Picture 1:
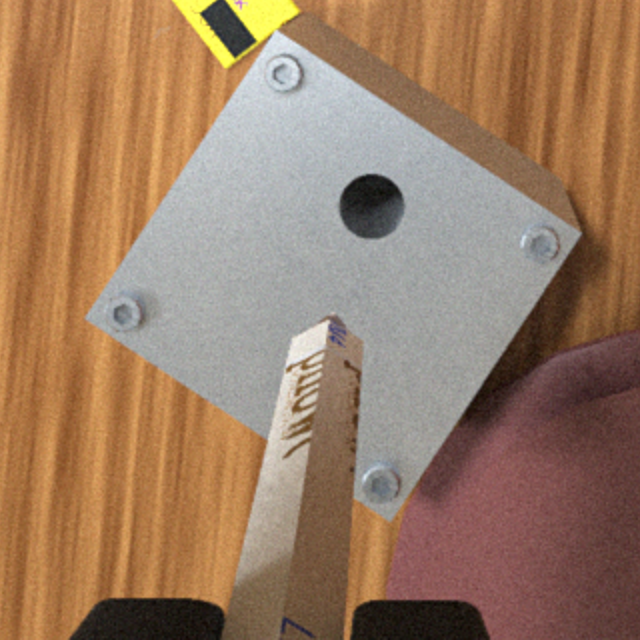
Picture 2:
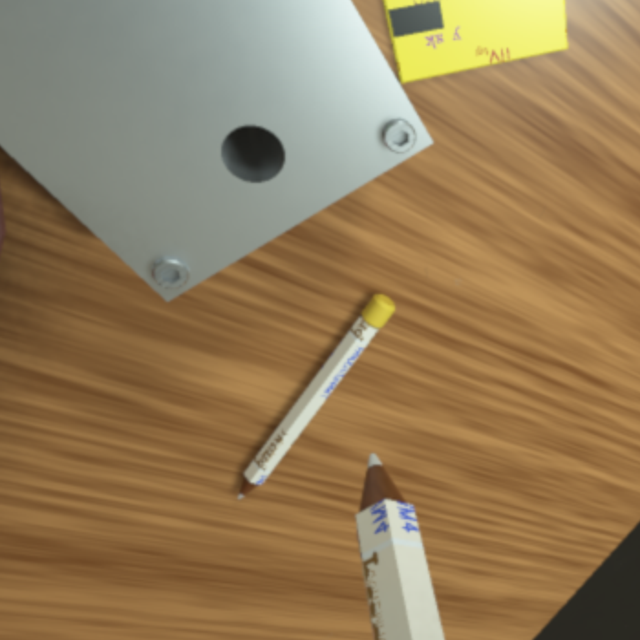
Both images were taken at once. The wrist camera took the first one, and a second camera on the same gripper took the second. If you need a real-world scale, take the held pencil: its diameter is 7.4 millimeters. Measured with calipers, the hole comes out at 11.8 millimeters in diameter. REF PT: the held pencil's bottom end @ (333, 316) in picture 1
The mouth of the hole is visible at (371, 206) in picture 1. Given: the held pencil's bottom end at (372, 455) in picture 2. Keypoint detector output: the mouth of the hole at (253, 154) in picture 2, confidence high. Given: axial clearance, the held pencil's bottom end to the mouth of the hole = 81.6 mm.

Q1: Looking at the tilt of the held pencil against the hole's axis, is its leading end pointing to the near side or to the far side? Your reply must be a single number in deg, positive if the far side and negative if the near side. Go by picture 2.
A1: -3

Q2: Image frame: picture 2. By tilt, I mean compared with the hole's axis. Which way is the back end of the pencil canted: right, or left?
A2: It's canted left.

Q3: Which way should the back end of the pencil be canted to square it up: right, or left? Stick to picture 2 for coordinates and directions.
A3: It should be canted right.

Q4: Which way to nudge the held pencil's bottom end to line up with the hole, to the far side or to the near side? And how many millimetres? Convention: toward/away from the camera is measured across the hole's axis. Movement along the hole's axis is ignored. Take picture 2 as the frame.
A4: 8.8 mm to the near side
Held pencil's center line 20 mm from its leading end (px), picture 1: (319, 412)
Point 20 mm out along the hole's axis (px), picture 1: (360, 241)
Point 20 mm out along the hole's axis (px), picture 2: (259, 196)
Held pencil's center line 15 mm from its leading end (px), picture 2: (391, 554)
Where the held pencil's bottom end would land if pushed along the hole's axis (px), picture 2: (305, 190)
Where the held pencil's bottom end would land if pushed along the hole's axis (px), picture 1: (390, 141)
